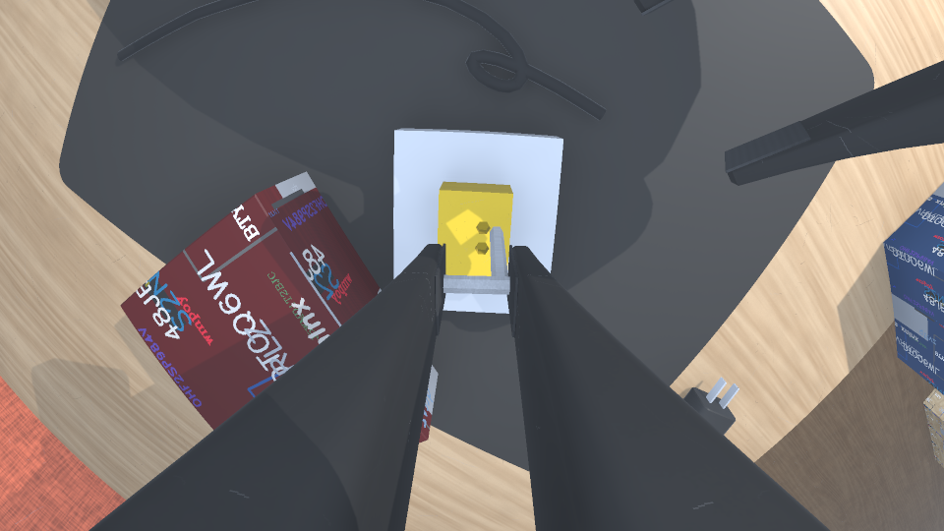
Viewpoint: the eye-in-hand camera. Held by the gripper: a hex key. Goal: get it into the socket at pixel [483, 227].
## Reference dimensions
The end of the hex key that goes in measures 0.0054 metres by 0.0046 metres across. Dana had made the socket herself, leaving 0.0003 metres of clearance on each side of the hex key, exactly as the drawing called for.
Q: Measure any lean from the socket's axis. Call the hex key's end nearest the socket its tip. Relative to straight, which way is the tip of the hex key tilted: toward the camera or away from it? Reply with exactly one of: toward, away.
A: toward
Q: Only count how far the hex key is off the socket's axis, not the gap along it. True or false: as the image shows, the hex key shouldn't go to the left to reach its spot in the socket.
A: False
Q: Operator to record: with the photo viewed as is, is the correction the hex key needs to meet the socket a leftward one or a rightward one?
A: Leftward
